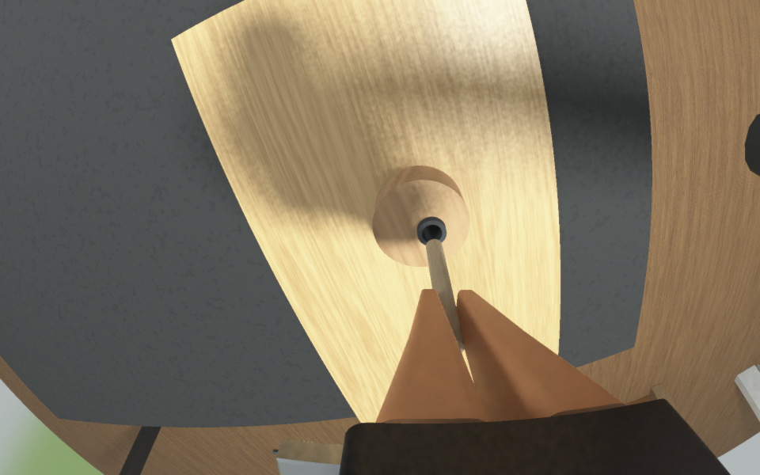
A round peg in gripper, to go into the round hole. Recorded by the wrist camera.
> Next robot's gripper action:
It's lined up and straight, so slide it straight in.
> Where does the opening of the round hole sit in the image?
(432, 233)
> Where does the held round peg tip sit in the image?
(434, 246)
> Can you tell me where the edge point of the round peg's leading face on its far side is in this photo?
(435, 253)
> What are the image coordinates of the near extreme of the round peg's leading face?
(432, 239)
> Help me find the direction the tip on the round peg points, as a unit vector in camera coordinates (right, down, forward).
[0.03, -0.51, 0.86]
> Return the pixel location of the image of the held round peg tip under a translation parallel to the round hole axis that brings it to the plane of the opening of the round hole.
(432, 235)
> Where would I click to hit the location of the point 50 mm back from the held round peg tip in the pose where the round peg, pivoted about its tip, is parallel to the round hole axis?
(444, 307)
